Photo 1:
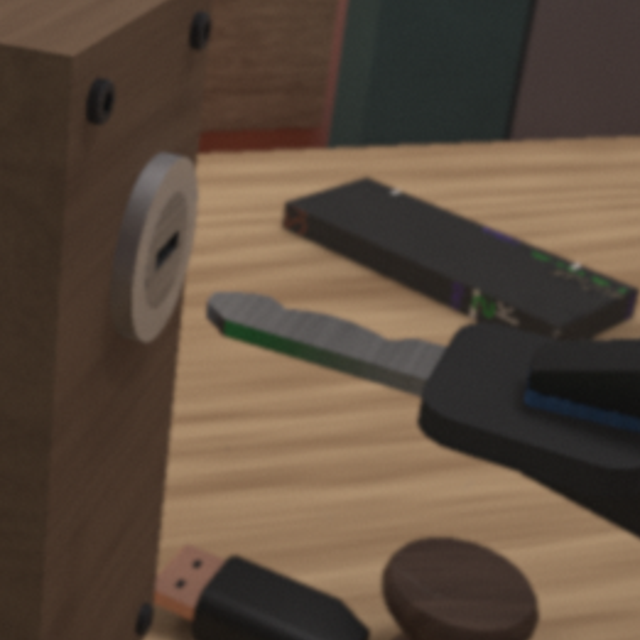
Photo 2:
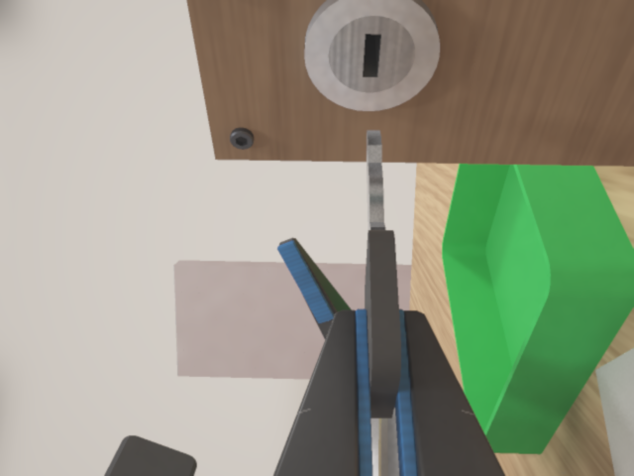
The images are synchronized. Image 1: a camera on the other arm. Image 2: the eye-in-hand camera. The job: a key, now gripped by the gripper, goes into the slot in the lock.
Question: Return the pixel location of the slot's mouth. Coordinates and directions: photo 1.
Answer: (166, 249)
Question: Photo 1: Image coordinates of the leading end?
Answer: (210, 304)
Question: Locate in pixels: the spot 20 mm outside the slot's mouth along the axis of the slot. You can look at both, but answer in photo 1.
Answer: (353, 293)
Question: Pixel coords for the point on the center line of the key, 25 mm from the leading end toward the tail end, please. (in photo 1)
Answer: (465, 380)
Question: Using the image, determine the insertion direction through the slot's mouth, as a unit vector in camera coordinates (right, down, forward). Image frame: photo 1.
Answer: [-0.91, -0.20, 0.36]
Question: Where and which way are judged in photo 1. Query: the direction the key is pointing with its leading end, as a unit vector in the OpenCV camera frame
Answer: [-0.87, -0.23, 0.44]
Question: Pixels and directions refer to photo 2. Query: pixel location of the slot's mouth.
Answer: (371, 56)
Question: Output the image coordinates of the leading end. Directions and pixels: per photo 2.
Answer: (373, 135)
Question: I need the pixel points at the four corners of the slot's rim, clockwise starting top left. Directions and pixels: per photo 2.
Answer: (365, 33), (381, 33), (377, 77), (362, 77)
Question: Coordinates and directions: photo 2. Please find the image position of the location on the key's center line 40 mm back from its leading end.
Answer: (382, 391)
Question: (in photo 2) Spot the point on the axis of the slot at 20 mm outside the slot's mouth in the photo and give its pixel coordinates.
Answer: (376, 144)
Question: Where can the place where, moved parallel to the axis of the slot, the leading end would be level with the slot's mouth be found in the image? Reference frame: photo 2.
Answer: (371, 104)
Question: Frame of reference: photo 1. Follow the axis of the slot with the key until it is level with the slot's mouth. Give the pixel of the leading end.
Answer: (137, 286)
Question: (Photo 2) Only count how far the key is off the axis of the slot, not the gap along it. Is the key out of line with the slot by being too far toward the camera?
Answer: No
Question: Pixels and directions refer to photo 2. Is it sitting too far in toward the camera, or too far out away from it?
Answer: Too far out away from it
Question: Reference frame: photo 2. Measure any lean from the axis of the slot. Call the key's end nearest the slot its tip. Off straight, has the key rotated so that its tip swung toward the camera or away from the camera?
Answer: Toward the camera
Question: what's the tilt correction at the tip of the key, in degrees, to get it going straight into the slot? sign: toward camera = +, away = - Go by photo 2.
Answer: -5.7°
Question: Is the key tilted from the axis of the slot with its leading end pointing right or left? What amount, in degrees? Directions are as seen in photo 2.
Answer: right, 0.8°
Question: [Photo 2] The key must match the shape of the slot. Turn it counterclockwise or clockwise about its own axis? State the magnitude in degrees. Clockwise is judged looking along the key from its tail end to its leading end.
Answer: clockwise, 1.8°
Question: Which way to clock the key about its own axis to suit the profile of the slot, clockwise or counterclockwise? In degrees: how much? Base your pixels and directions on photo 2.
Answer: clockwise, 1.8°
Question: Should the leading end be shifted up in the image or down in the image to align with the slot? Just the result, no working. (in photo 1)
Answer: up
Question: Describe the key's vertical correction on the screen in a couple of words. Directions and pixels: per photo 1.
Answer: Move it up
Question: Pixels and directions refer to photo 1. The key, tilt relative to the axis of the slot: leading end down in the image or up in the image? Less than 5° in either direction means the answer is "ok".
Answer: ok
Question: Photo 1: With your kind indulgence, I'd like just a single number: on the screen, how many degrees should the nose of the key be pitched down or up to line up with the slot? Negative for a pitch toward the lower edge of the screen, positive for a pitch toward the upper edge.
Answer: -2.5°
